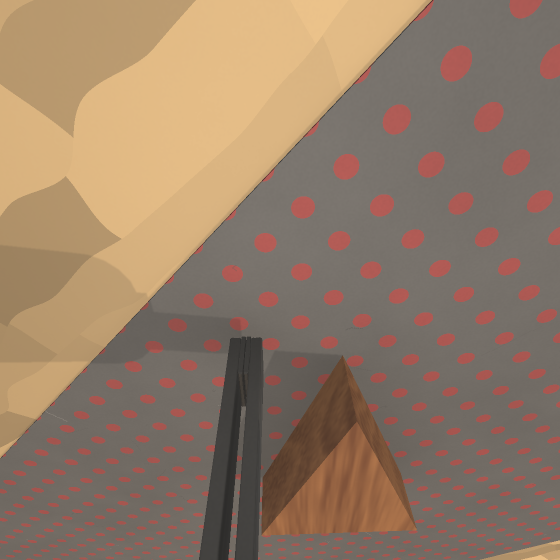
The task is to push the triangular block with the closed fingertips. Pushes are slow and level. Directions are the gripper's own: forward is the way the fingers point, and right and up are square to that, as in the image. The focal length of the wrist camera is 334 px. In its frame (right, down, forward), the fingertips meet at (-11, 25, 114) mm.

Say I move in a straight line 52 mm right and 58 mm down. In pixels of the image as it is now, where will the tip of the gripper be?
(371, 439)

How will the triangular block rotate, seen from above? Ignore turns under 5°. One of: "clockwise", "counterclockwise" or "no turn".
clockwise

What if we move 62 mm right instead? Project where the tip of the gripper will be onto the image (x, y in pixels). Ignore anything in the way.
(429, 351)
